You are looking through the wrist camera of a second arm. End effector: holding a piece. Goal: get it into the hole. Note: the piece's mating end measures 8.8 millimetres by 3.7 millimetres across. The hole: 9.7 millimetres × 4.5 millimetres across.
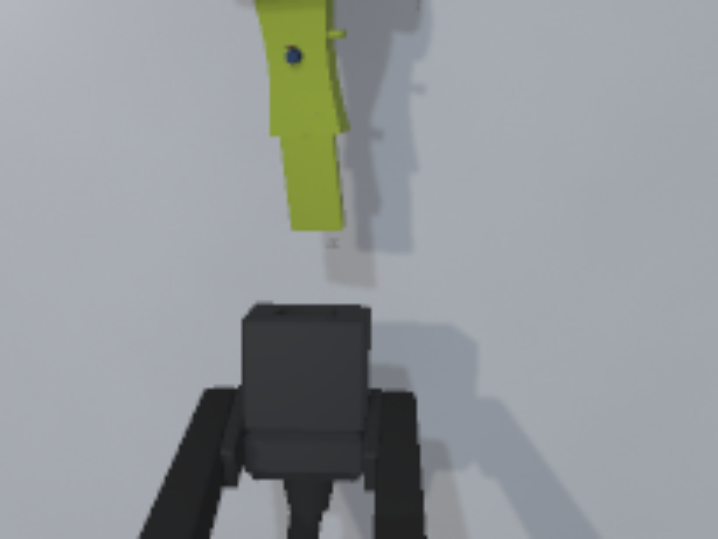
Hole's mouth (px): (307, 312)
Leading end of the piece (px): (321, 227)
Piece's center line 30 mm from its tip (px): (297, 28)
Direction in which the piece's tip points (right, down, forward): [0.09, 0.94, 0.33]
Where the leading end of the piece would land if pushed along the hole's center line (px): (321, 292)
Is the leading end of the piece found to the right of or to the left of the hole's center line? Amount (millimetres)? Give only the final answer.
Right, 2 mm
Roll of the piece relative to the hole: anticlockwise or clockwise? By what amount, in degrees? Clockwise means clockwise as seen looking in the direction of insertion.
Can't tell exactly from this view: probably between 30° clockwise and 0°. A closer look or another angle would help.
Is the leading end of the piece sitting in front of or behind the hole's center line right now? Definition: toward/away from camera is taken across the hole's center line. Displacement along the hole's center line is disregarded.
Behind
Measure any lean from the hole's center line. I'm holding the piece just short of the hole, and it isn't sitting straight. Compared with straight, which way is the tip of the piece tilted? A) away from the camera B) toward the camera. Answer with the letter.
A
